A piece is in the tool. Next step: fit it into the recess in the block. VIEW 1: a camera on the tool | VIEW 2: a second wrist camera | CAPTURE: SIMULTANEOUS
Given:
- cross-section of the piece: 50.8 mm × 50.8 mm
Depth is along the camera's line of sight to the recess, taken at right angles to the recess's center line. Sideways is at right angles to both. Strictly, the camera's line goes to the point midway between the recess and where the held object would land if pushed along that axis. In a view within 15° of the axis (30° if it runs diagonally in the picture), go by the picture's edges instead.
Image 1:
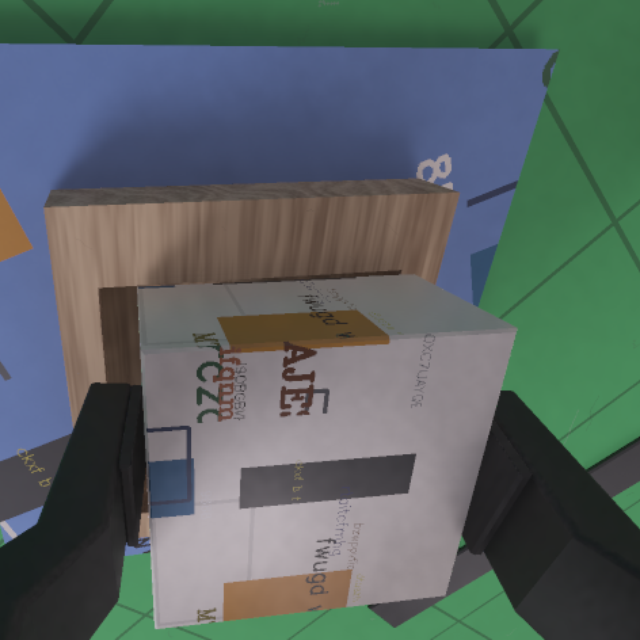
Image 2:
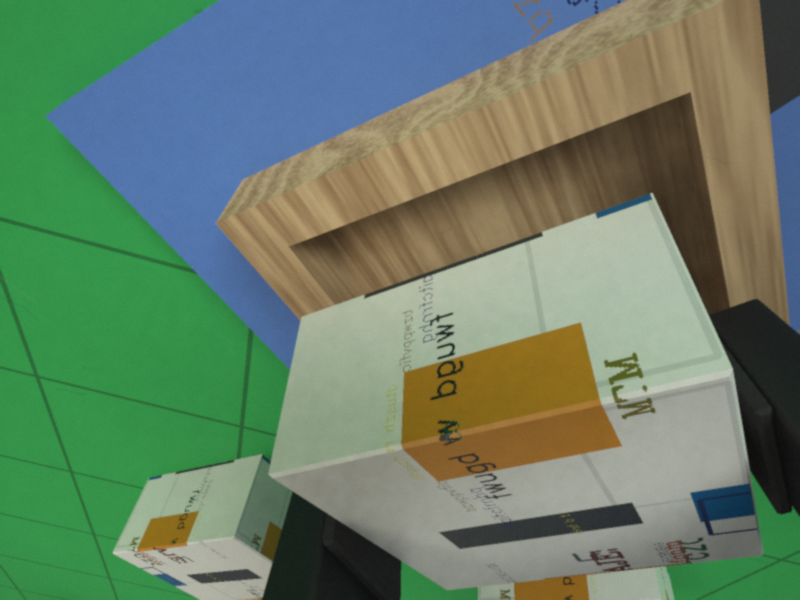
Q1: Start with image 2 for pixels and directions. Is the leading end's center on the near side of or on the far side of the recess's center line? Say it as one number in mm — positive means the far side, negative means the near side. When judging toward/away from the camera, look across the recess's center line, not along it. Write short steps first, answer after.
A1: Image 2: leading end at [517, 361], recess at [529, 321]
Image 1: leading end at [271, 401], recess at [246, 404]
Let g be the gap along the axis, d the offset away from image 2's camera, and s the offset to the right in image 2
s ≈ -2.1 mm
In image 2 it looks 6.5 mm out along the axis: 0.72 g + 0.7 d + 0.01 s = 6.5
In image 1 it looks 1.3 mm out along the axis: 0.66 g - 0.58 d - 0.48 s = 1.3
Solving: g = 4.5 mm, d = 4.7 mm
Answer: +4.7
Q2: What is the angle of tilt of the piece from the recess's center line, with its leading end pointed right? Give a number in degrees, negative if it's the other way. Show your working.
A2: Leading end at [517, 361]
20 mm back along its center line: [533, 477]
If it were straight, that would be at [522, 472]
The difference has a component of 10.4 px right
At about 7.37 px/mm, that's 10.4 / 7.37 = 1.4 mm
Its back end leans asin(1.4 / 20) = 4° that way, so its leading end points left
Answer: -4
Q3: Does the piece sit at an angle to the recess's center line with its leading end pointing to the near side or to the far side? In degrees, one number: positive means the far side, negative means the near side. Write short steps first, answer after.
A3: If it were straight, the piece would be seen about 50° from end-on
It's seen about 54° from end-on
Its back end leans 54 - 50 = 4° to the far side, so its leading end points to the near side
Answer: -4
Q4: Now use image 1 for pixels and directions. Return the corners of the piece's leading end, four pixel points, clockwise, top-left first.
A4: [136, 286], [412, 273], [375, 491], [148, 511]
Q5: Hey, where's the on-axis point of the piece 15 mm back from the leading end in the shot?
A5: [295, 448]
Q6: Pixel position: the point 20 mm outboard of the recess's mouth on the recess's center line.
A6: [277, 475]
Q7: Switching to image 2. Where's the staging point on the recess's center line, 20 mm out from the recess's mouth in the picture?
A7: [536, 424]
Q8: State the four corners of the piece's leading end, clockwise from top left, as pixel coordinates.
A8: [301, 314], [651, 190], [704, 401], [443, 456]
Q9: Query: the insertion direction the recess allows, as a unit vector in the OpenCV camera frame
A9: [0.12, -0.69, 0.72]
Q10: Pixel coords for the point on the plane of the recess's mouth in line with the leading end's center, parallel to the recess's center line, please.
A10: [517, 341]
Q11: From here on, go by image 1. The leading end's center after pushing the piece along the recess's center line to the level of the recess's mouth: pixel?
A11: [264, 388]
